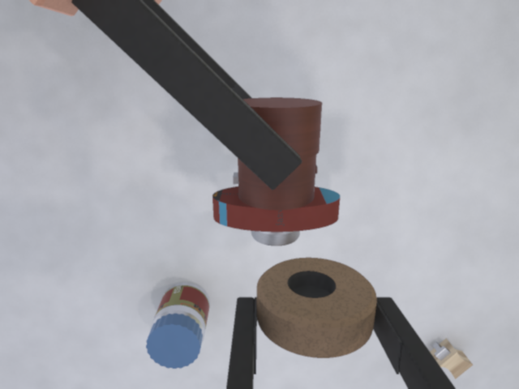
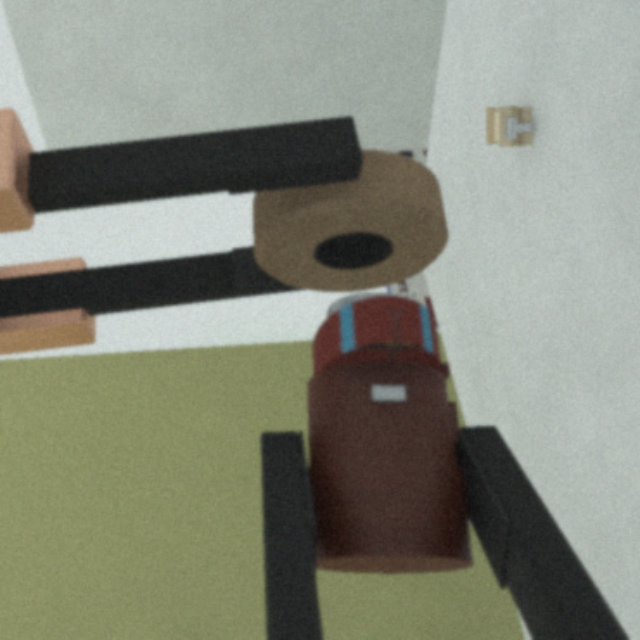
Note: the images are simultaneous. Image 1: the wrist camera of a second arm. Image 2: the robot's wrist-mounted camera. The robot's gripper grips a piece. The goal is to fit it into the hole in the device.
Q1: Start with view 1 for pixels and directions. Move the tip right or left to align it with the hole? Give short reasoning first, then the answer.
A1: Tip at (275, 234), hole at (311, 283)
Gap along the axis ≈ 23.8 mm
Pushed straight in, it lands at (274, 283)
Its miss has a component of 36.9 px left
Scale that way ≈ 2.28 px/mm
Offset = 36.9 / 2.28 = 16.2 mm
=> Right

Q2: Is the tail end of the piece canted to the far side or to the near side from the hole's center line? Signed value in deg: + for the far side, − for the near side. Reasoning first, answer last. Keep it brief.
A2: If it were straight, the piece would be seen about 64° from end-on
It's seen about 62° from end-on
Its tail end leans 64 - 62 = 2° to the near side, so its tip points to the far side
=> -2
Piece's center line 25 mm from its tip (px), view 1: (276, 178)
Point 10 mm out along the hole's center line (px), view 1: (312, 263)
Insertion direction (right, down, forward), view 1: [0.00, 0.95, 0.33]
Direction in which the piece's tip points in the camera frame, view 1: [0.00, 0.93, 0.36]
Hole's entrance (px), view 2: (353, 251)
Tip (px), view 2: (370, 309)
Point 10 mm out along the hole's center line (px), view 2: (356, 285)
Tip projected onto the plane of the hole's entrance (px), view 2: (360, 220)
